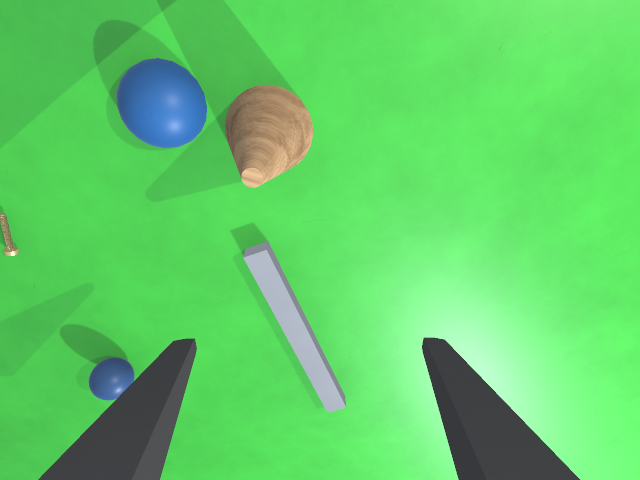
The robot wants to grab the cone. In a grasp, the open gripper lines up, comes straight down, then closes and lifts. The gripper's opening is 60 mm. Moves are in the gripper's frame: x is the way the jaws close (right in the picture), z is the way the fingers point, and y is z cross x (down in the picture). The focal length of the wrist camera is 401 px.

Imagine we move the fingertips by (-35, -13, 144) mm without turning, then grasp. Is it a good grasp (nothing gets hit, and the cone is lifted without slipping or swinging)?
No
